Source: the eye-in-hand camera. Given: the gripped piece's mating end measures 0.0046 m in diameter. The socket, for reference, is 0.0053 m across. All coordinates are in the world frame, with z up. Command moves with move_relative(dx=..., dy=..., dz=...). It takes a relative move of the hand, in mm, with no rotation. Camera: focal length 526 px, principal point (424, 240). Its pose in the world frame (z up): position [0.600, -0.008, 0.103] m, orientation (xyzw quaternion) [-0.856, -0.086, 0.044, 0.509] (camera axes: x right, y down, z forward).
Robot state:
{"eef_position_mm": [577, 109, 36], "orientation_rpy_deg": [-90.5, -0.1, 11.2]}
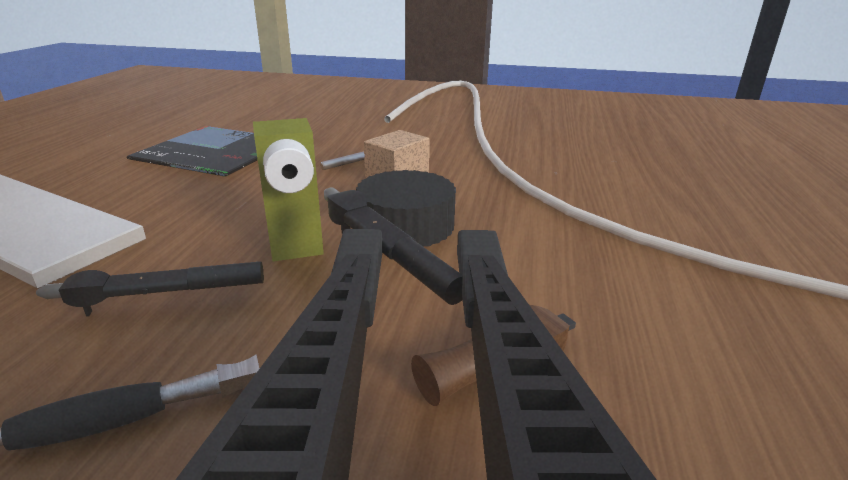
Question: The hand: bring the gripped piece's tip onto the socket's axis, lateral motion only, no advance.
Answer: move_relative(dx=-9, dy=-5, dz=3)
